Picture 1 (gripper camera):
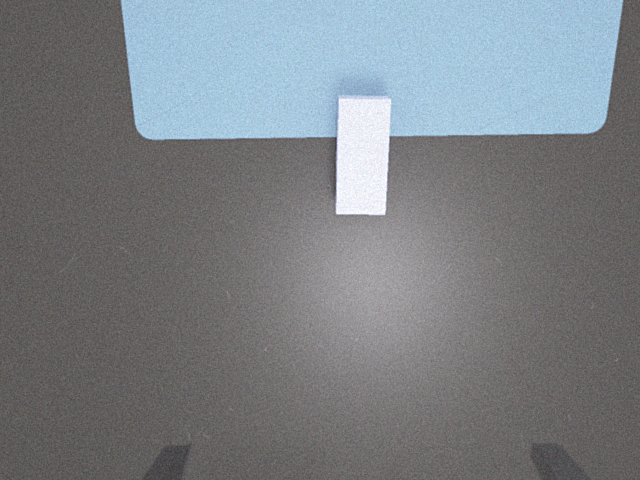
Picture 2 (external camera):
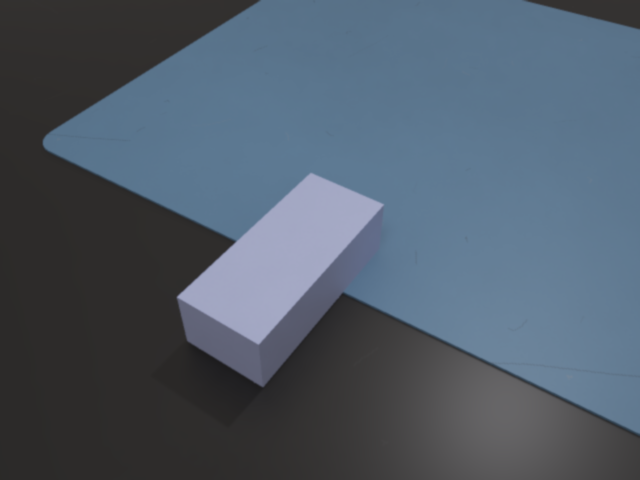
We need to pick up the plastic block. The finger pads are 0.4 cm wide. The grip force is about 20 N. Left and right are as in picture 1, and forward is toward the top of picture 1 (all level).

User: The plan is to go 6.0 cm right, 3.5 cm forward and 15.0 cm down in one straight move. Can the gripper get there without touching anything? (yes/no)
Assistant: yes
